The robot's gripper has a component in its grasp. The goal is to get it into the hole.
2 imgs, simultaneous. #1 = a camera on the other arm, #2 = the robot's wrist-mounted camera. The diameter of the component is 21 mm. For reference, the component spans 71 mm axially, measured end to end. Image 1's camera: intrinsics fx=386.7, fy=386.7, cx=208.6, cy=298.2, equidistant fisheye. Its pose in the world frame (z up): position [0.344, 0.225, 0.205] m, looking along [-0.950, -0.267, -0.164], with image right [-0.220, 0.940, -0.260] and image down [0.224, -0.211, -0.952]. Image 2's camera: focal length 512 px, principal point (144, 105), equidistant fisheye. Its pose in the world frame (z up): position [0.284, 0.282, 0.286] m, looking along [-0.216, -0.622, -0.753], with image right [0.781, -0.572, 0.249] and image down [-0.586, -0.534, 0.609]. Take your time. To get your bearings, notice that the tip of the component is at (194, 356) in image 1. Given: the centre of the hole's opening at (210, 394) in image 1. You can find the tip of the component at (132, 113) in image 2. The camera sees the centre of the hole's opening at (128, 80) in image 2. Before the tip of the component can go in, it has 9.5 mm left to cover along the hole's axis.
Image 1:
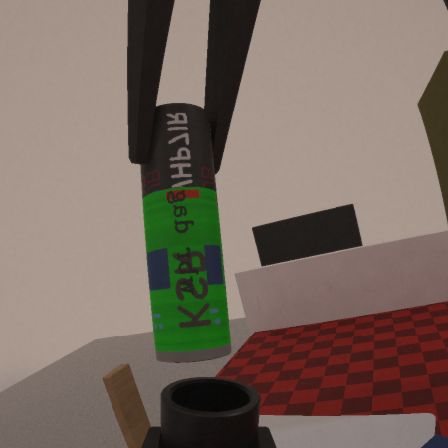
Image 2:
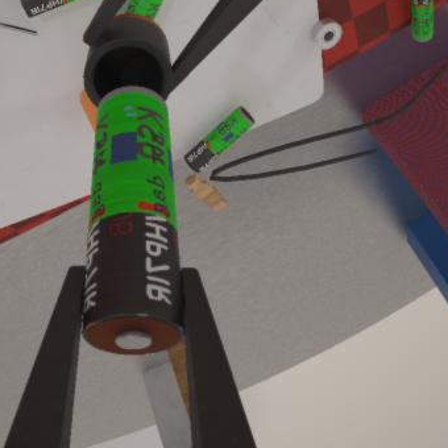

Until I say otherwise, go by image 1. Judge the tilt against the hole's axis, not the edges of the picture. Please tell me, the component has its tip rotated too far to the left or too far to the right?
Too far to the right.
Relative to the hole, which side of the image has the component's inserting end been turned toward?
Right
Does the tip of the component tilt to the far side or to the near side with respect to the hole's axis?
near side
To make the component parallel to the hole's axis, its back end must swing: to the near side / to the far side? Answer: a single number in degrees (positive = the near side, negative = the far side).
+8.5
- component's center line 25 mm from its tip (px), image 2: (132, 176)
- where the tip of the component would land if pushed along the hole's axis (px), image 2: (132, 98)
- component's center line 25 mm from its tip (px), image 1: (185, 266)
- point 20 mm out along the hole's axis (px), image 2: (126, 113)
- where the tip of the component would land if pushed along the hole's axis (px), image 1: (193, 388)
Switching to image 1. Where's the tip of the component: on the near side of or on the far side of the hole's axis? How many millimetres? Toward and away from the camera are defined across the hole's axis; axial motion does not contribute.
3.8 mm to the far side
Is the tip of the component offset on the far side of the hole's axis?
yes
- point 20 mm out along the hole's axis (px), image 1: (213, 323)
